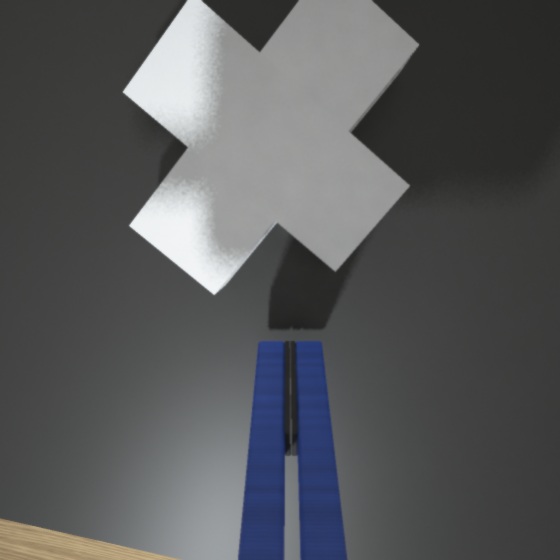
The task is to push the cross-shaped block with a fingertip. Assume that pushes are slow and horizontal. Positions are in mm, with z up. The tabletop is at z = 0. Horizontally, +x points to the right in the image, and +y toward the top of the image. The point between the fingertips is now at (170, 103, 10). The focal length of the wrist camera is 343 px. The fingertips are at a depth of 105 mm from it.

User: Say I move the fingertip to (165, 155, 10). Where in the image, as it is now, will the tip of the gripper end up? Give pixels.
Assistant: (272, 175)

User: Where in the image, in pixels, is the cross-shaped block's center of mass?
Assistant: (269, 147)

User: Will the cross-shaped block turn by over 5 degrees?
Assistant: No.
